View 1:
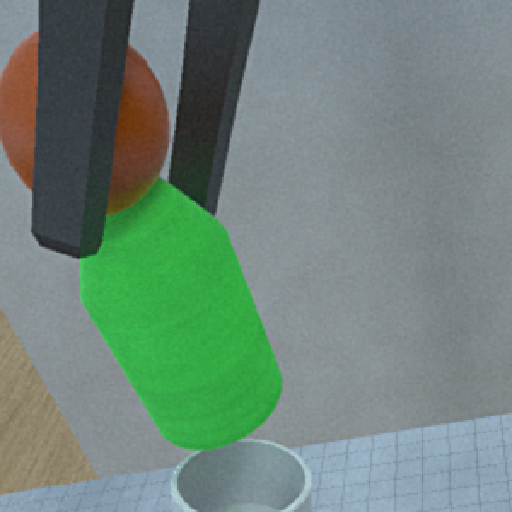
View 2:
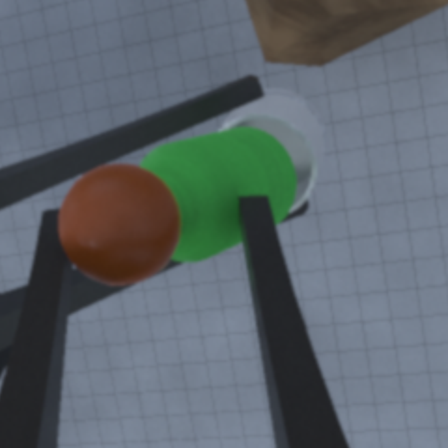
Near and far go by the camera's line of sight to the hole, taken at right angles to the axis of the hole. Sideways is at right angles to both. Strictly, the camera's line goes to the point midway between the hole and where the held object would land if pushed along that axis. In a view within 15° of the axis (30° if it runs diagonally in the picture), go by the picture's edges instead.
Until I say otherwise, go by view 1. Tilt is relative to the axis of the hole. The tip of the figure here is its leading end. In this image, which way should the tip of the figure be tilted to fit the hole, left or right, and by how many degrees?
Left, 16 degrees
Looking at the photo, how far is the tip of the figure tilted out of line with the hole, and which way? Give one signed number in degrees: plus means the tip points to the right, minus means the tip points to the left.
16°
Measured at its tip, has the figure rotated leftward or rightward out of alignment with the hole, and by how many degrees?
Rightward, 16°
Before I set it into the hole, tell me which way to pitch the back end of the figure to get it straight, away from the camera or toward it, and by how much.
Away from the camera by 11°
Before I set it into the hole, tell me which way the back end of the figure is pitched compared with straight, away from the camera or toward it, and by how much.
Toward the camera by 11°
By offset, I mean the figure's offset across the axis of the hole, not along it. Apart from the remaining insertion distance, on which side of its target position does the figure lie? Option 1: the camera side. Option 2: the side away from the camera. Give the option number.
2
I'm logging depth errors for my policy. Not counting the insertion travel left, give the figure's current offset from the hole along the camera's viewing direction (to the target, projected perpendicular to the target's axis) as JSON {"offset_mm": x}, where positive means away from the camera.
{"offset_mm": 1.3}
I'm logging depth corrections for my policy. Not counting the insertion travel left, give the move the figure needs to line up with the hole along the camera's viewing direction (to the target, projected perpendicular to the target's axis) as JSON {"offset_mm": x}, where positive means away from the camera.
{"offset_mm": -1.3}
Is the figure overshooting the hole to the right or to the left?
left
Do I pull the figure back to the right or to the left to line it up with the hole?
right
